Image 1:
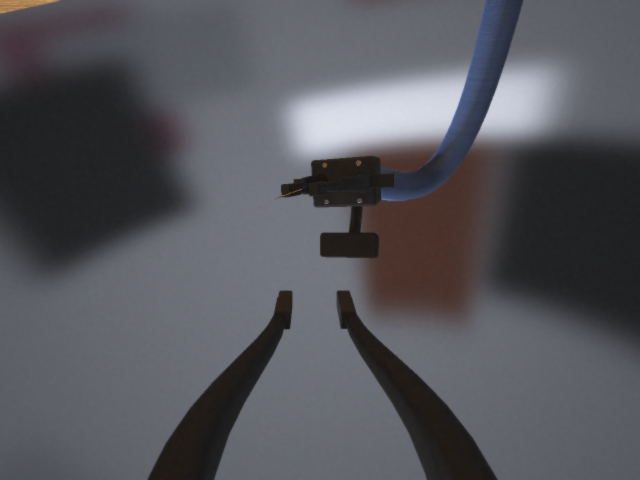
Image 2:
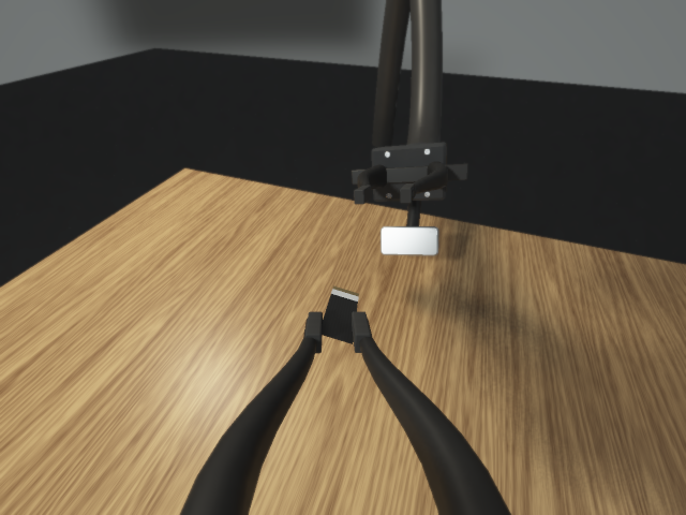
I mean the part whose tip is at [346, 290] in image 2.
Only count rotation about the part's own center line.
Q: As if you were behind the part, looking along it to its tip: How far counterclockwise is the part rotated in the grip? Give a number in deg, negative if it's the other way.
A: -15
